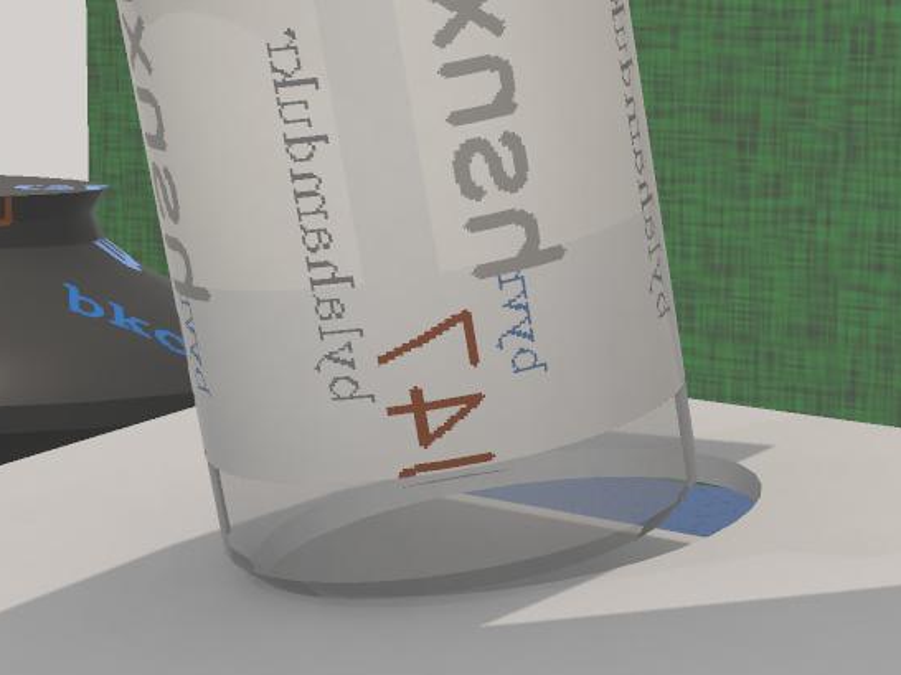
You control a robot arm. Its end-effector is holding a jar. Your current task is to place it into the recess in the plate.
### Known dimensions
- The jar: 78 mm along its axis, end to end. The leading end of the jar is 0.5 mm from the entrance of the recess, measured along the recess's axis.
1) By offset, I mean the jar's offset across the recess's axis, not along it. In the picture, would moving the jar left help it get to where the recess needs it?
No
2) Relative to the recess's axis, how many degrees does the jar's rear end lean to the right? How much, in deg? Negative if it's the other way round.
-1
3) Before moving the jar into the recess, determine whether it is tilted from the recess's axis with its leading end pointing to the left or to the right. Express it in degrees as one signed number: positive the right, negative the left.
1
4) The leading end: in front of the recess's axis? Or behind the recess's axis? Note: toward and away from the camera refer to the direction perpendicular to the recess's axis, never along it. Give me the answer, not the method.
in front
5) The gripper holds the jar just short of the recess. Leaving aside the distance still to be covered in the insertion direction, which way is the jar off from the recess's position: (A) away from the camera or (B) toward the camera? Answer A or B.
B
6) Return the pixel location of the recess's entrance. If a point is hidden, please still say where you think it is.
(510, 517)
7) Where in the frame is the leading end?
(465, 529)
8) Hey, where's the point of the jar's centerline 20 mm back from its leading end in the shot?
(424, 289)
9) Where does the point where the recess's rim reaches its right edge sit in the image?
(759, 481)
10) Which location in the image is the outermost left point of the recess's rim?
(258, 554)
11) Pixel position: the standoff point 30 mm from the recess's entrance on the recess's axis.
(457, 157)
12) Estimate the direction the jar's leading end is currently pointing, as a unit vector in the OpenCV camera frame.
[0.14, 0.94, 0.30]
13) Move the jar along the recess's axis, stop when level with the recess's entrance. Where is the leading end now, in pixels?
(466, 535)
